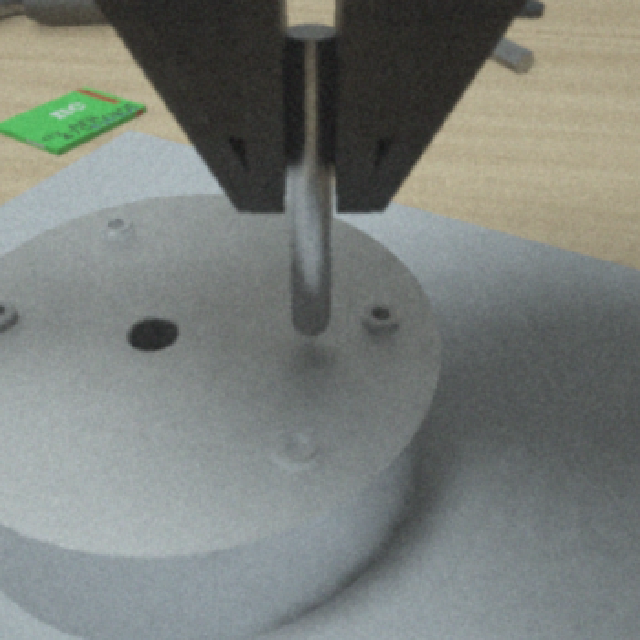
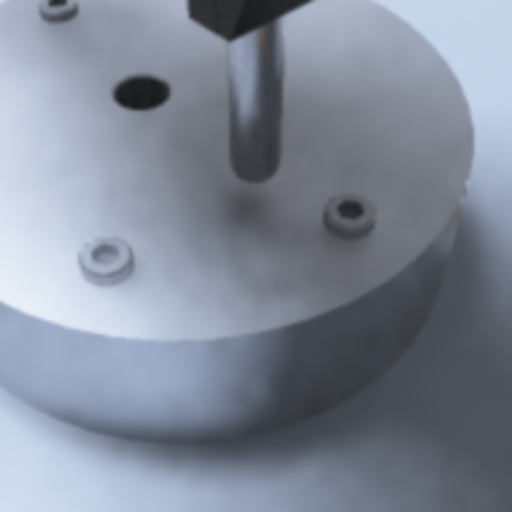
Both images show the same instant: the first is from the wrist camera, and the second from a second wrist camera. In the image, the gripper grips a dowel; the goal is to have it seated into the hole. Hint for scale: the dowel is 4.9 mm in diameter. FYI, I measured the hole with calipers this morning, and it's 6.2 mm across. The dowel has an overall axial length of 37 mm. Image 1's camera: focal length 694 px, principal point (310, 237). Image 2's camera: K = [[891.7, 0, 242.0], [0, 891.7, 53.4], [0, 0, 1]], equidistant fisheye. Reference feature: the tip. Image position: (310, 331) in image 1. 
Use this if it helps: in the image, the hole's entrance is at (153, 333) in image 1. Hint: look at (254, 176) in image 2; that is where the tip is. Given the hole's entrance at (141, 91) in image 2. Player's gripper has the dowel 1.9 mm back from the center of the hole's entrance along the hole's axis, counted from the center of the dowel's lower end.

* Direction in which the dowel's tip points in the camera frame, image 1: [0.00, 0.82, 0.57]
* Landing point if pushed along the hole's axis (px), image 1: (310, 342)
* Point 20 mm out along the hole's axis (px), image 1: (134, 196)
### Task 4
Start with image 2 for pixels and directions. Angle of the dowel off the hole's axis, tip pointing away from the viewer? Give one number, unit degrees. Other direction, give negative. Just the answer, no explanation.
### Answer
-1
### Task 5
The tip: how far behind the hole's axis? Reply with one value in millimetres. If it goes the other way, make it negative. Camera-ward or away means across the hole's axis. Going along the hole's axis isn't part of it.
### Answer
-16.1
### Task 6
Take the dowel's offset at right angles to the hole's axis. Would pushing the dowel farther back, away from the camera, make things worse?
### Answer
No
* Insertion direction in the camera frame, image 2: [-0.01, 0.81, 0.58]
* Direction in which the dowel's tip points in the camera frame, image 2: [0.00, 0.82, 0.57]
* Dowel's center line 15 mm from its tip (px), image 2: (256, 47)
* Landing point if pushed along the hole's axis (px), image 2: (254, 190)
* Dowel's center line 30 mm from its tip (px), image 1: (310, 103)
